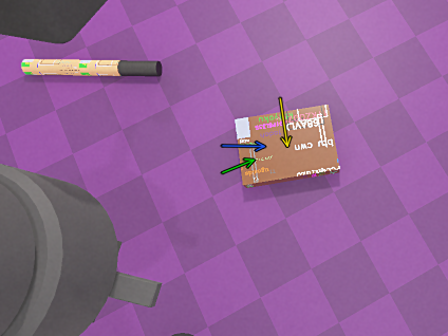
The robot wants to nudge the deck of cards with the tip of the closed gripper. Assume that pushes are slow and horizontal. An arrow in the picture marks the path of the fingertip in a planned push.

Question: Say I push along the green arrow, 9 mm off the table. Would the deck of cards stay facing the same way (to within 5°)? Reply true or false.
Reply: true
